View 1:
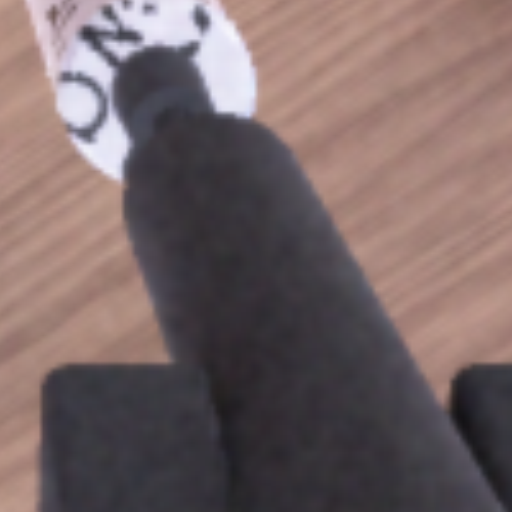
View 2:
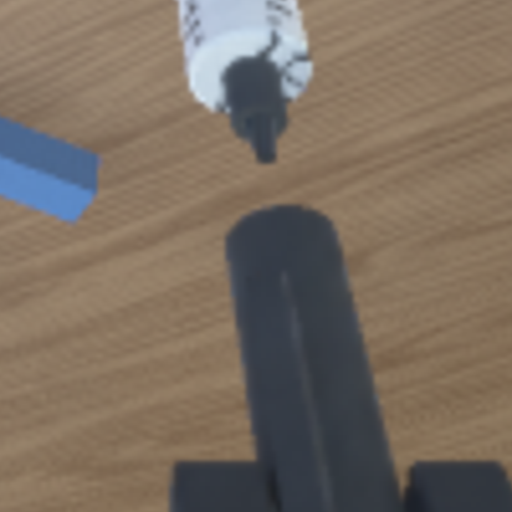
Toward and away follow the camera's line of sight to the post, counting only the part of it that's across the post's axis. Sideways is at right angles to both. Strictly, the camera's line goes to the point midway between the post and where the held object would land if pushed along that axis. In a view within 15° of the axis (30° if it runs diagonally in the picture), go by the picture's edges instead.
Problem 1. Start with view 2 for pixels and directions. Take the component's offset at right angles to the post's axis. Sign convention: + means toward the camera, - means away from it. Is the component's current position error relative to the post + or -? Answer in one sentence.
The error is -.
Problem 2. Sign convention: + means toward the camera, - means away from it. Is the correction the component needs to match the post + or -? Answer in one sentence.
The correction is +.
